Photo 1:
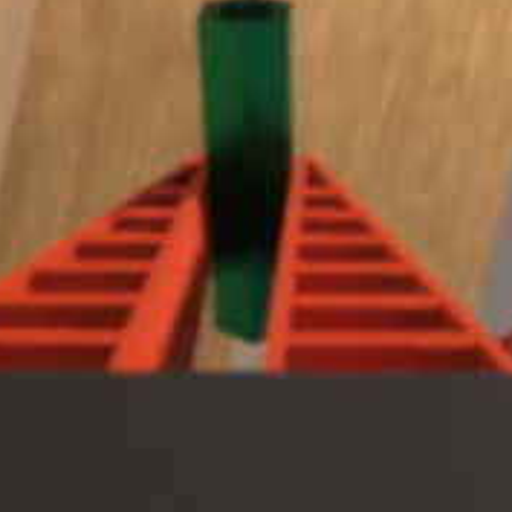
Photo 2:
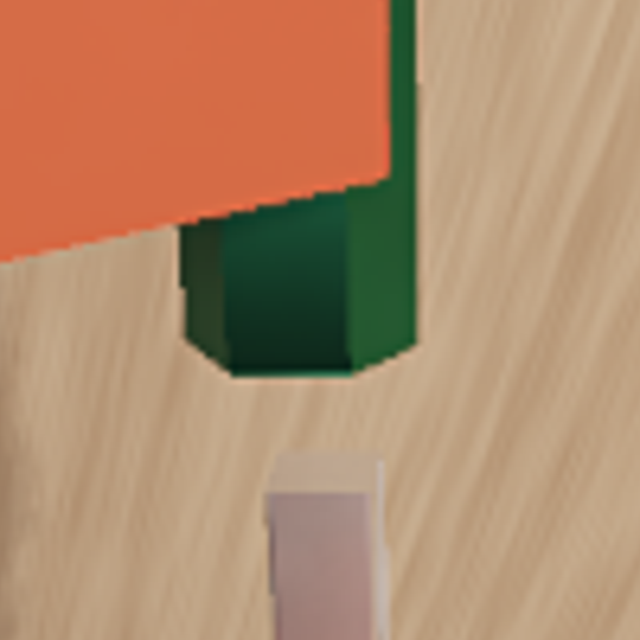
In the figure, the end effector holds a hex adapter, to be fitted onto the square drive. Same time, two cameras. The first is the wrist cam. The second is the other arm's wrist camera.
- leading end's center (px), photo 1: (257, 316)
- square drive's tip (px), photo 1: (254, 353)
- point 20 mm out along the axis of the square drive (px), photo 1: (254, 242)
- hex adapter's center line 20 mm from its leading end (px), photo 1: (252, 199)
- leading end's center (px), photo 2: (301, 347)
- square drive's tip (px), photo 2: (325, 471)
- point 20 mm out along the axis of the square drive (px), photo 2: (313, 131)
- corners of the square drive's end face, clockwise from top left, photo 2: (278, 449), (384, 451), (375, 494), (264, 492)
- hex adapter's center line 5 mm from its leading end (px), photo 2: (299, 261)
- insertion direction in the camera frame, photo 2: [-0.01, 0.91, 0.43]
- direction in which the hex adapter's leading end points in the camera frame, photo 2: [-0.01, 0.92, 0.39]
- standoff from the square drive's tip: 7.8 mm
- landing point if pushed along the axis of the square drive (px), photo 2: (306, 474)
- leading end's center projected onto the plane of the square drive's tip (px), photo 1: (257, 358)
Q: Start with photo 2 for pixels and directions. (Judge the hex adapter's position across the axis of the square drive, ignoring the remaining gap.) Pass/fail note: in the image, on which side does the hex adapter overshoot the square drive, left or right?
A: Left
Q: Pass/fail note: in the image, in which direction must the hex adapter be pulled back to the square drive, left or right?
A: Right
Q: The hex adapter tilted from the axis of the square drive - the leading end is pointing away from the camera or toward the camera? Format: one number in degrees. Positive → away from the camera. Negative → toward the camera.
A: -2
